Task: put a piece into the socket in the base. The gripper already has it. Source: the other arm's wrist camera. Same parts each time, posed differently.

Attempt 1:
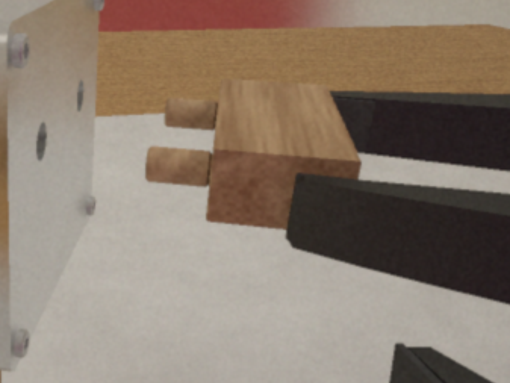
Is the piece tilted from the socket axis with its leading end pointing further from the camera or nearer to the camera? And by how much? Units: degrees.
0°
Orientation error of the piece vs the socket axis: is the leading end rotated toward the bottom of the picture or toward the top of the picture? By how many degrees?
1° down
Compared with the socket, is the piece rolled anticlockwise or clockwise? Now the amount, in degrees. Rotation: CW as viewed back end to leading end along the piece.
0°
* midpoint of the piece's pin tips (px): (157, 135)

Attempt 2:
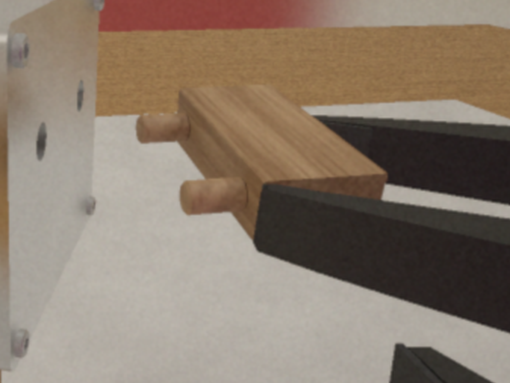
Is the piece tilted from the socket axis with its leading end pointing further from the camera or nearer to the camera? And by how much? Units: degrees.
20° nearer
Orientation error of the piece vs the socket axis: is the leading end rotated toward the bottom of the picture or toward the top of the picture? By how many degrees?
8° down
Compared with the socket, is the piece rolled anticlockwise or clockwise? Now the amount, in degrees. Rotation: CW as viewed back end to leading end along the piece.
4° anticlockwise
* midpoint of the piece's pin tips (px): (158, 160)
